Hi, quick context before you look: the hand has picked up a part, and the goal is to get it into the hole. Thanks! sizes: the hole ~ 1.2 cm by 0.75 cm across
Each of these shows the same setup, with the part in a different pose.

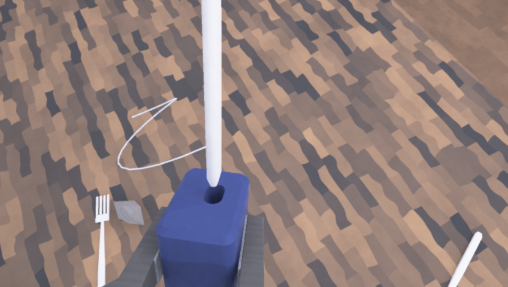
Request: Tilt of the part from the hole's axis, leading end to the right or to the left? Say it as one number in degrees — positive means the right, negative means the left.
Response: 0
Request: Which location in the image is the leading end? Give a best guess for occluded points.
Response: x=214, y=182
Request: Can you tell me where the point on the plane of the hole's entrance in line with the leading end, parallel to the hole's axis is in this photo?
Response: x=214, y=193
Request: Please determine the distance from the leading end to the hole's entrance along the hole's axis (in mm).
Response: 5.7

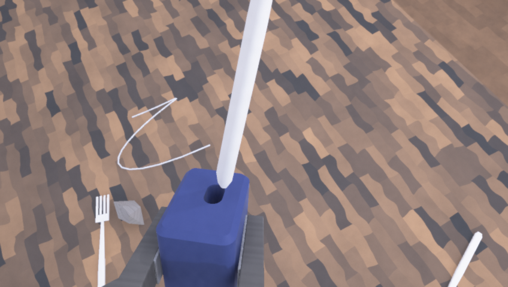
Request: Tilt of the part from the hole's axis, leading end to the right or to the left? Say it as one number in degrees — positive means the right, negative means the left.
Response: -10
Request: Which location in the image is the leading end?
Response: x=222, y=184
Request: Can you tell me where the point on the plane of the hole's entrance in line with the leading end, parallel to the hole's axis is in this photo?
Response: x=222, y=193
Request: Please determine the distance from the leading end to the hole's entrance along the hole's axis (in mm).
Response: 4.5

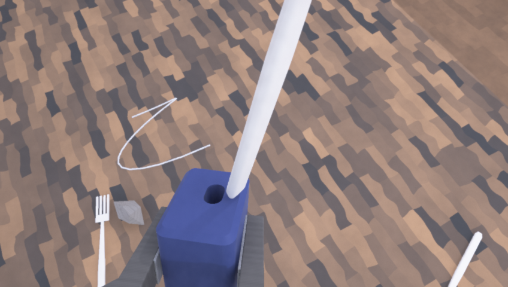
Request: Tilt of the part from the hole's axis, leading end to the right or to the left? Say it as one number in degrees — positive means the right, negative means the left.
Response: -9
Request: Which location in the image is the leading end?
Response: x=233, y=193
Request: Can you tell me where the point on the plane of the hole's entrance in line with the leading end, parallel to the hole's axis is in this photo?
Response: x=233, y=195
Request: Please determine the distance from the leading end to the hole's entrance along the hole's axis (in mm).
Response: 0.9

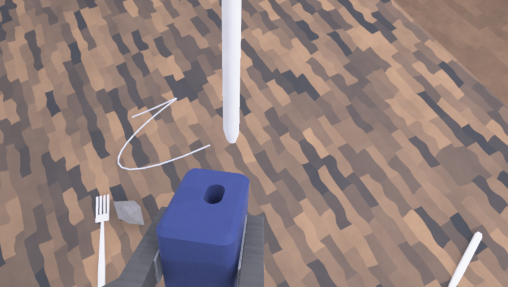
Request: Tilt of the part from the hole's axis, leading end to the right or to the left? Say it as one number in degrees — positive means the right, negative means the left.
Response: 1
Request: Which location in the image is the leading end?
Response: x=230, y=139
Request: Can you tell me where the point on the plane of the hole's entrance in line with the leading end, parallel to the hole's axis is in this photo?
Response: x=230, y=185
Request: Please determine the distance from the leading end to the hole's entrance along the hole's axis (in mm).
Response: 22.1

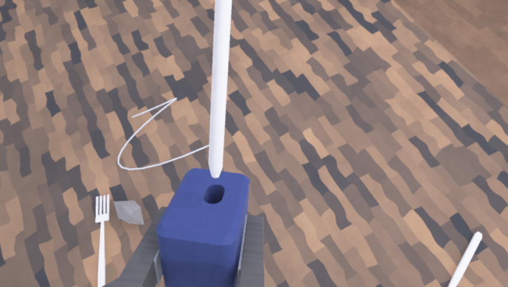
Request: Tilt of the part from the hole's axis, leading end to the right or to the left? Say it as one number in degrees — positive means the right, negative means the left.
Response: -3
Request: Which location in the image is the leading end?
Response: x=214, y=174
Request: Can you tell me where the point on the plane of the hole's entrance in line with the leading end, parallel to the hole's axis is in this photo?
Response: x=215, y=196
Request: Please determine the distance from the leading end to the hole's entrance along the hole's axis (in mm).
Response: 10.7

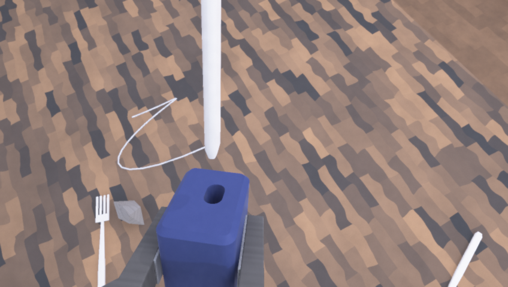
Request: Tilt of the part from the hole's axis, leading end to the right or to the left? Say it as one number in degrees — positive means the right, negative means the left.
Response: 0
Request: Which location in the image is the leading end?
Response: x=212, y=155
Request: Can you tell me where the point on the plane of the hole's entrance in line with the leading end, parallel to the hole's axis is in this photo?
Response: x=213, y=193
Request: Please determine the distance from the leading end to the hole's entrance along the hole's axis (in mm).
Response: 18.6

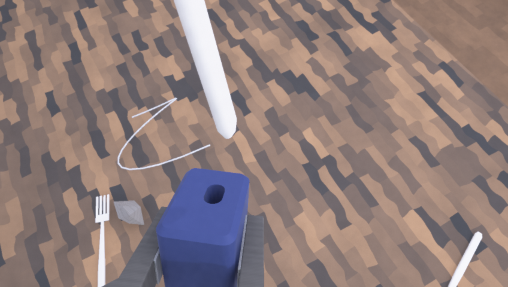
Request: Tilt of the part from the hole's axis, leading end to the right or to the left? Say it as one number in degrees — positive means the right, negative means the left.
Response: 14
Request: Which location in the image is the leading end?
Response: x=229, y=133
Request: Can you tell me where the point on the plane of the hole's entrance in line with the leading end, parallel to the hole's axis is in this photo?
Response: x=228, y=200
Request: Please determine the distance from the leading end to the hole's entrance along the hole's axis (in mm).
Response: 30.1

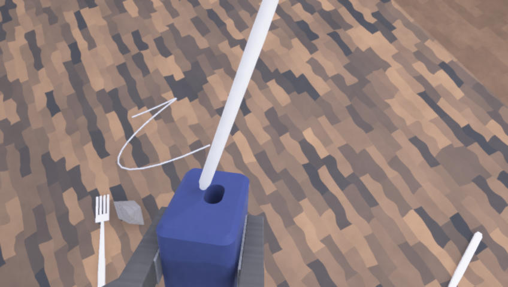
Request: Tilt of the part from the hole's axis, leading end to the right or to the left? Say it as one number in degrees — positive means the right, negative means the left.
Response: -16
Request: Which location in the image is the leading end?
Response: x=203, y=185
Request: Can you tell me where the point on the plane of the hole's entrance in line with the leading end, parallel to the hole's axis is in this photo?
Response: x=203, y=192
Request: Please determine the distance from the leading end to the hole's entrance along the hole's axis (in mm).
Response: 3.5
